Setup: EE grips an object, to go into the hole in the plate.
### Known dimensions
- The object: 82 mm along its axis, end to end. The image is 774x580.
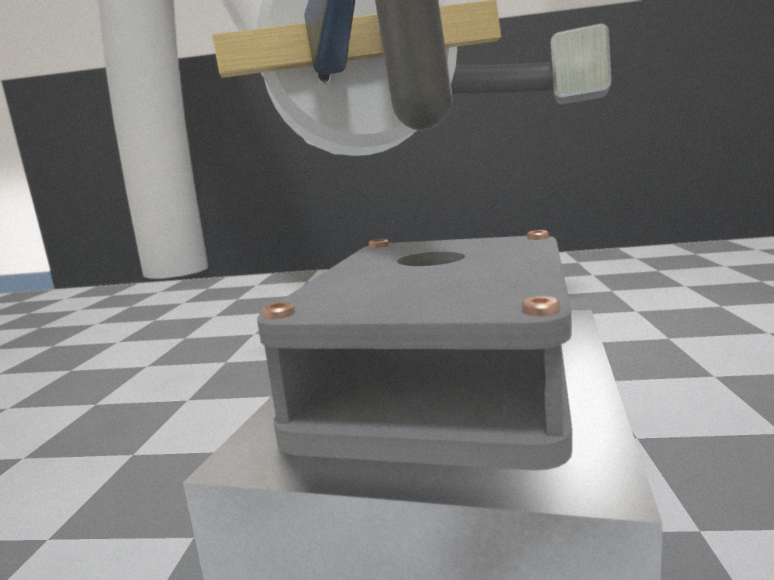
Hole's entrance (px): [430, 258]
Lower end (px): [426, 129]
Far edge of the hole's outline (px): [430, 252]
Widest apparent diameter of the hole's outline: 68 px
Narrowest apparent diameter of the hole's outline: 13 px
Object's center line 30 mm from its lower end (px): [407, 7]
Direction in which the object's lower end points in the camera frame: [0.17, 0.98, 0.14]
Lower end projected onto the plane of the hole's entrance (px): [436, 264]
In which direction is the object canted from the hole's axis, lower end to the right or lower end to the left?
Right
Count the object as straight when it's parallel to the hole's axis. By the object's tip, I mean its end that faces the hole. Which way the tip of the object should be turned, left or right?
It should be turned to the left.
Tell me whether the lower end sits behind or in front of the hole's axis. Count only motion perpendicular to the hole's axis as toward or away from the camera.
In front
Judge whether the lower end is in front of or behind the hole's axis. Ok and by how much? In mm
In front, 9.3 mm
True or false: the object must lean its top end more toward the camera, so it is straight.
True
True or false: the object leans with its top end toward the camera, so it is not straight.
False
